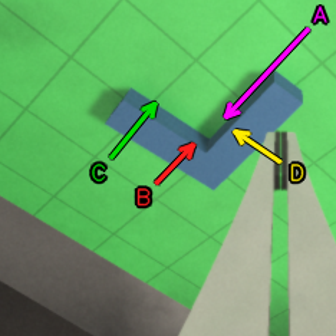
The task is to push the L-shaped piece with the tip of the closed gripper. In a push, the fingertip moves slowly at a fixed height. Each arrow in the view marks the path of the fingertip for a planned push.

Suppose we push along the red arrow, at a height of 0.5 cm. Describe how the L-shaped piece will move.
It slides along with almost no turn.
